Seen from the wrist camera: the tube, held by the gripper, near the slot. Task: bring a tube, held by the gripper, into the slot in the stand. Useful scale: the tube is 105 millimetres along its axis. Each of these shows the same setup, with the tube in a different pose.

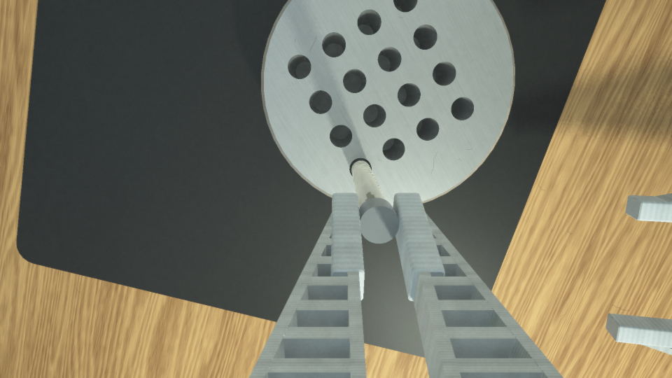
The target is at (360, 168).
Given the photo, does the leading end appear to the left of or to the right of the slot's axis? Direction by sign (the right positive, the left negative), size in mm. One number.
0
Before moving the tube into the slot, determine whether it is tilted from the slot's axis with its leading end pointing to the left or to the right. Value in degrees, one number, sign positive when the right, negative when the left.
0.0
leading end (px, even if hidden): (360, 169)
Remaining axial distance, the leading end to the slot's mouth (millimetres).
Unclear when looking along the axis: roughly 0 to 20 mm. A side view would help.

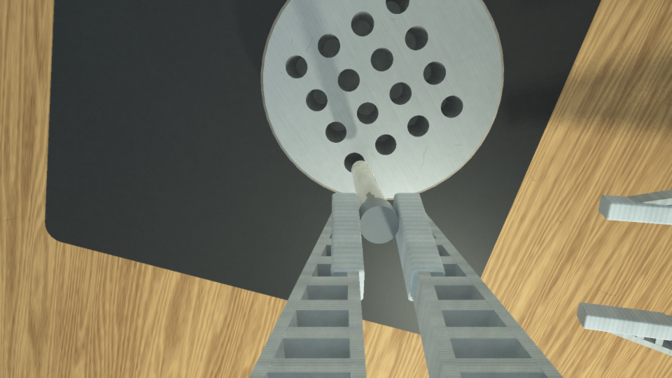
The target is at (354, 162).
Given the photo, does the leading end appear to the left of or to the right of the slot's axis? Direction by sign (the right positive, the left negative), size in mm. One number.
4
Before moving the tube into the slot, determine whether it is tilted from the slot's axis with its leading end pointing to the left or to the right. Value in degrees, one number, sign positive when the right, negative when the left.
-2.5
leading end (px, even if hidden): (360, 169)
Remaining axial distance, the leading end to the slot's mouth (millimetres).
Unclear when looking along the axis: roughly 11 to 38 mm. A side view would help.

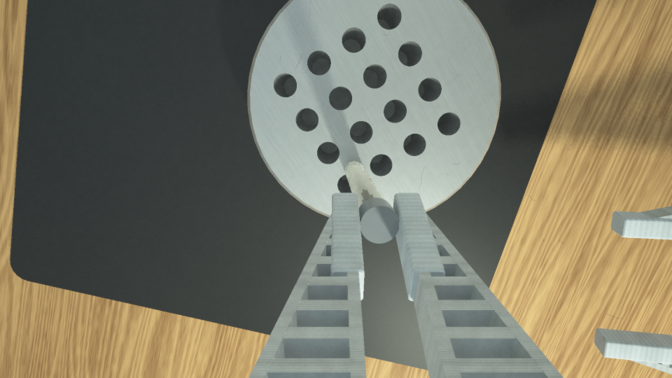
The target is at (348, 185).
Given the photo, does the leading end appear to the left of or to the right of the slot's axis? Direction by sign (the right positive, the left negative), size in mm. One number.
3
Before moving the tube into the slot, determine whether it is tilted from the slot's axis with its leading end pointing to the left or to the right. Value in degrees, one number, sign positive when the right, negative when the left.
-2.3
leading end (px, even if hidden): (354, 170)
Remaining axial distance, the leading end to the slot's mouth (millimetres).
Unclear when looking along the axis: roughly 0 to 18 mm. A side view would help.

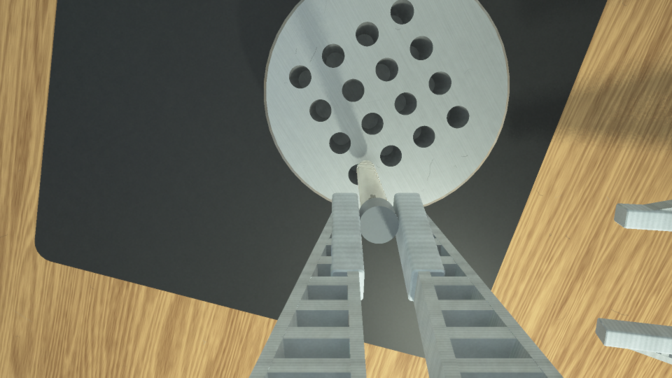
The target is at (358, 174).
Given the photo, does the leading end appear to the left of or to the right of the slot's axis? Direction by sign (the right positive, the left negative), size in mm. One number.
4
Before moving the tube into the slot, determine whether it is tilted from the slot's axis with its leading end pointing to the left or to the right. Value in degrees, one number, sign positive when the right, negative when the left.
0.0
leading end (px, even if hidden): (365, 169)
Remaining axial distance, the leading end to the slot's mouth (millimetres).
Unclear when looking along the axis: roughly 3 to 29 mm. A side view would help.
